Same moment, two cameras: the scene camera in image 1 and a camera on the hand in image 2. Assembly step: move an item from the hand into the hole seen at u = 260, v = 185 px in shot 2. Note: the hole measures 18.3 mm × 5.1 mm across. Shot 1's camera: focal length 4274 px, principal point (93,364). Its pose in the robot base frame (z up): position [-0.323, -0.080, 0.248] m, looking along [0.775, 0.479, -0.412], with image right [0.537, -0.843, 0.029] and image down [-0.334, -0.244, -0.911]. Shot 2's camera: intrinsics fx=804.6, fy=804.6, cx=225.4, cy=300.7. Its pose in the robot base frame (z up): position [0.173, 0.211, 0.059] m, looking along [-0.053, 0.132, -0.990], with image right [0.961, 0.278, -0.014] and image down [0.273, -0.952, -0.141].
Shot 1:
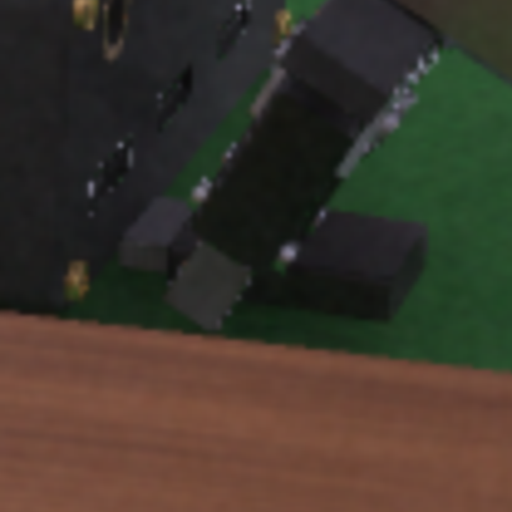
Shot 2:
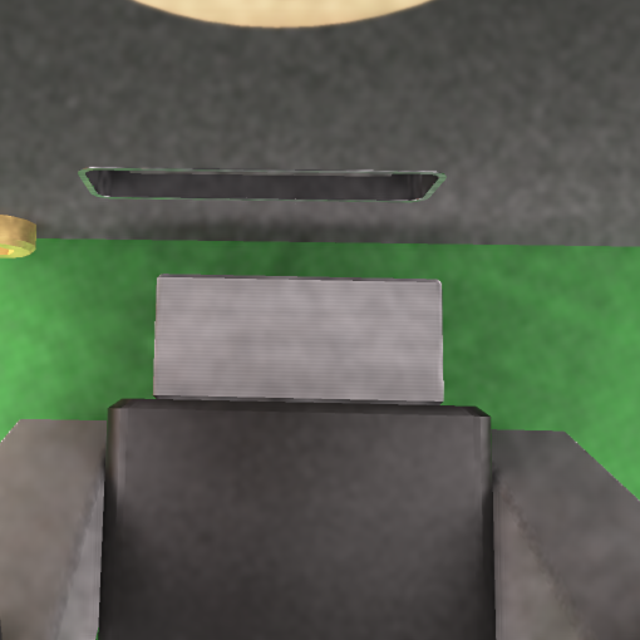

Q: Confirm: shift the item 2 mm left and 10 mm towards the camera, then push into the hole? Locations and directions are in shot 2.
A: Yes. It's already straight, so go ahead.

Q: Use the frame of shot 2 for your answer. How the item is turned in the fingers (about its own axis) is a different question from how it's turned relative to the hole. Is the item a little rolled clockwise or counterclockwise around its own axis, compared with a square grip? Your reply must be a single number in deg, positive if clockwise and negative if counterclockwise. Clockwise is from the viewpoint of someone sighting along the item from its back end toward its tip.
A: -1
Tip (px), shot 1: (137,230)
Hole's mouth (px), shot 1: (110,173)
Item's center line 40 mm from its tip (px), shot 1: (401,272)
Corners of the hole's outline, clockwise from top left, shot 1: (129,136), (128,168), (91,212), (92,179)
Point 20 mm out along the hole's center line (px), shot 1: (242,192)
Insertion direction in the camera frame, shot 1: [-0.95, -0.15, 0.26]
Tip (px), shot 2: (296,281)
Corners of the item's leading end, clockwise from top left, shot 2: (156,272), (443,278), (426,289), (162,284)
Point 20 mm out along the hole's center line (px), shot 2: (256,569)
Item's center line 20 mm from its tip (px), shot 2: (293,601)
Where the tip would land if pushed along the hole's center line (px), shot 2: (297,226)
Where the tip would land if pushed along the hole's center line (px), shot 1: (113,227)

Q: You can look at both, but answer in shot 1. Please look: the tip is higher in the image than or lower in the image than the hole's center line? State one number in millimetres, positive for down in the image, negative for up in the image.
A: 8

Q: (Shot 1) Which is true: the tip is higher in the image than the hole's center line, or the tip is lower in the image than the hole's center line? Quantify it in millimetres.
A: Lower, 8 mm
